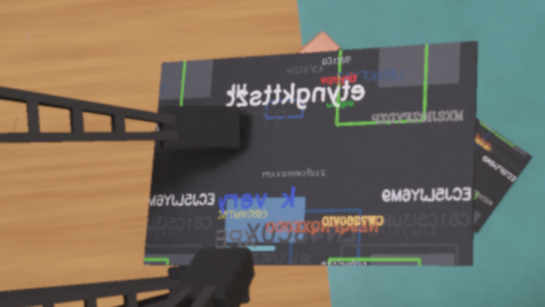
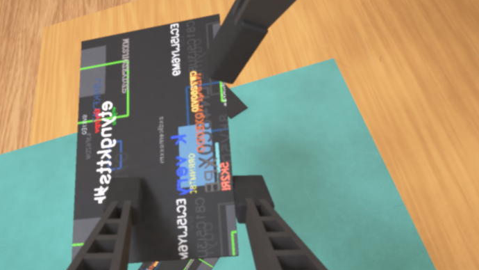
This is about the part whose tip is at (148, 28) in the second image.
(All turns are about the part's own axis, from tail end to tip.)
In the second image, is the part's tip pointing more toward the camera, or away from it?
Away
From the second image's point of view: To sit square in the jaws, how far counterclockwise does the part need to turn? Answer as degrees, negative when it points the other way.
-15
